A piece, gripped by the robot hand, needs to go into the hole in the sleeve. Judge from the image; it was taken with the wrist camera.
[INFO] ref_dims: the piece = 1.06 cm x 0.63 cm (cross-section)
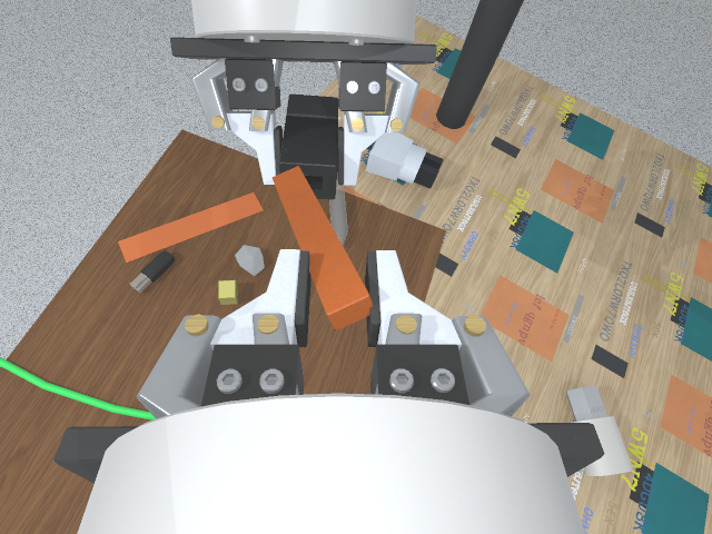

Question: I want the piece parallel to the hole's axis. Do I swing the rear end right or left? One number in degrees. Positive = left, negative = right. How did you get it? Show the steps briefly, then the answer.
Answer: Tip at (288, 178)
50 mm back along its center line: (323, 252)
If it were straight, that would be at (274, 292)
The difference has a component of 43.5 px right
At about 3.54 px/mm, that's 43.5 / 3.54 = 12.3 mm
Its rear end leans asin(12.3 / 50) = 14° that way, so its tip points left
Final answer: 14

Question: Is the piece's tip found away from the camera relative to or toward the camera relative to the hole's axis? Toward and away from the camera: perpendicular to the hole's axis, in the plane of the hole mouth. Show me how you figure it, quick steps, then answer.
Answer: Tip at (288, 178), hole at (308, 182)
Gap along the axis ≈ 7.3 mm
Pushed straight in, it lands at (290, 165)
Its miss has a component of 14.3 px toward the camera
Scale that way ≈ 2.0 px/mm
Offset = 14.3 / 2.0 = 7.2 mm
Final answer: Toward

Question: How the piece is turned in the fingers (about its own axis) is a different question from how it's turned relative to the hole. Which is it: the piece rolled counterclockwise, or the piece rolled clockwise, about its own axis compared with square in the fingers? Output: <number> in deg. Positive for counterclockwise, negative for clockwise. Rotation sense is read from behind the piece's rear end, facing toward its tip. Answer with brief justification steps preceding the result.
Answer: Across its tip, its midline runs from (275, 184) to (301, 172)
Square in the fingers, that would run from (274, 180) to (302, 177)
So it's rolled about 19° counterclockwise
Final answer: 19

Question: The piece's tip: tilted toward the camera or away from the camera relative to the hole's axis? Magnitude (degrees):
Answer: Away, 19 degrees

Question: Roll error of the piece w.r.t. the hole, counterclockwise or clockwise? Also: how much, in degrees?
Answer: Counterclockwise, 20 degrees

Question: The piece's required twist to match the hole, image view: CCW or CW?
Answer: CW
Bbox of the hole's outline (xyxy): [294, 174, 322, 189]
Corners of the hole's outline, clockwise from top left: (294, 174), (322, 176), (322, 189), (294, 188)
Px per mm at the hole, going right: 2.6
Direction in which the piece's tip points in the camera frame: [-0.31, -0.57, 0.76]
